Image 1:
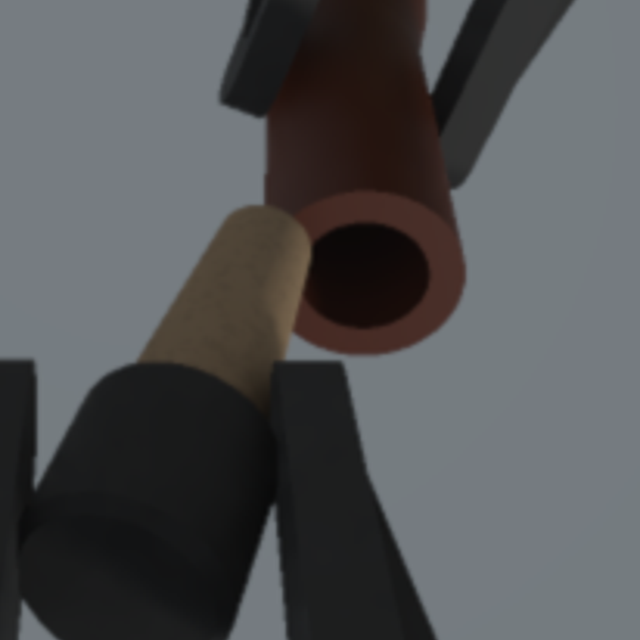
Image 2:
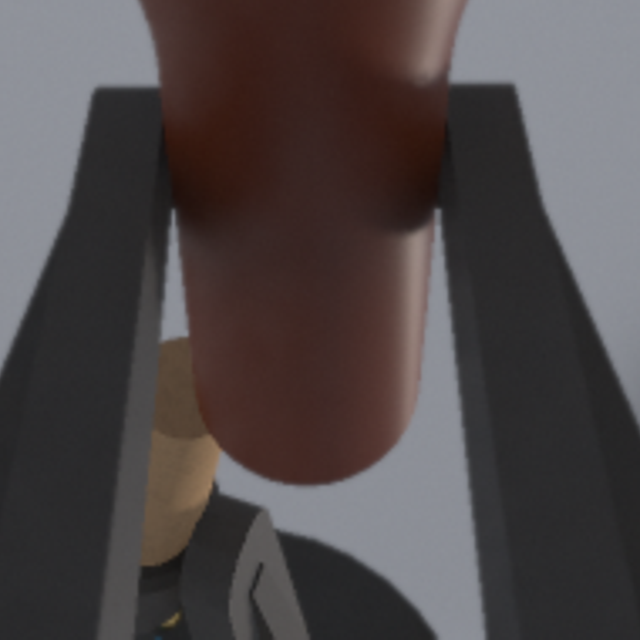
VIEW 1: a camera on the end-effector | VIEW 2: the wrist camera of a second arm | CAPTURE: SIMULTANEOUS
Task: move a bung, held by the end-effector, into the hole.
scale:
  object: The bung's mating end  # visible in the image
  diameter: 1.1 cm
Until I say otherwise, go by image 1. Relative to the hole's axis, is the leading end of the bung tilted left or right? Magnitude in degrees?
12° right
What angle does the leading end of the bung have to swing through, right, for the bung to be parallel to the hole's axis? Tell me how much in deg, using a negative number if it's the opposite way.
-12
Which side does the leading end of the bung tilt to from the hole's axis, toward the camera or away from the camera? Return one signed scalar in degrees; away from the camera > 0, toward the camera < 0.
2
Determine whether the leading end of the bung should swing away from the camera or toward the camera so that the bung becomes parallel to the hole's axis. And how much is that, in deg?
2° toward
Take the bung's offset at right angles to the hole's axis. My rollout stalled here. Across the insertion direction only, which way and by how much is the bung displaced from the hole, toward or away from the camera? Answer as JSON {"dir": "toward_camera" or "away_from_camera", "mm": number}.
{"dir": "toward_camera", "mm": 4.7}
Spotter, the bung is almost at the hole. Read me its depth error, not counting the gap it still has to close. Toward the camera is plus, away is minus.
+4.7 mm
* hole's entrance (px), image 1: (364, 276)
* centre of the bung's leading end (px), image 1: (264, 245)
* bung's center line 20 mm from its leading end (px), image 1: (206, 381)
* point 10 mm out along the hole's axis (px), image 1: (370, 344)
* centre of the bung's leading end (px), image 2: (184, 387)
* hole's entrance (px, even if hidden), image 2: (307, 374)
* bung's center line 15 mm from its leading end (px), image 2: (160, 456)
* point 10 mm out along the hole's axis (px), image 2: (307, 430)
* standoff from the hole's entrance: 1.4 mm
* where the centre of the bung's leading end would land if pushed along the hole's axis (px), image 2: (183, 379)
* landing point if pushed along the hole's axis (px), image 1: (264, 237)
